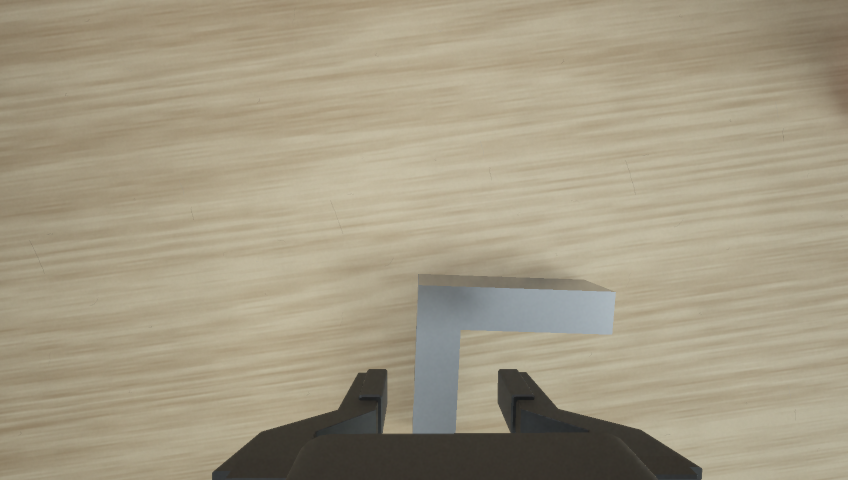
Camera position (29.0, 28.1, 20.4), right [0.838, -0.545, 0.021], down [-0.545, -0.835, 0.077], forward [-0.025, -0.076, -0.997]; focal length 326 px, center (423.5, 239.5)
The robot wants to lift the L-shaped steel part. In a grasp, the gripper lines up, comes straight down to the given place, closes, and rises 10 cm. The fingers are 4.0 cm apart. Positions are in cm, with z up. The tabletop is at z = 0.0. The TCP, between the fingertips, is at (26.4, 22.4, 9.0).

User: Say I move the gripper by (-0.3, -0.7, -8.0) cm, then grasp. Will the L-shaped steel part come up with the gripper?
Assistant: Yes.
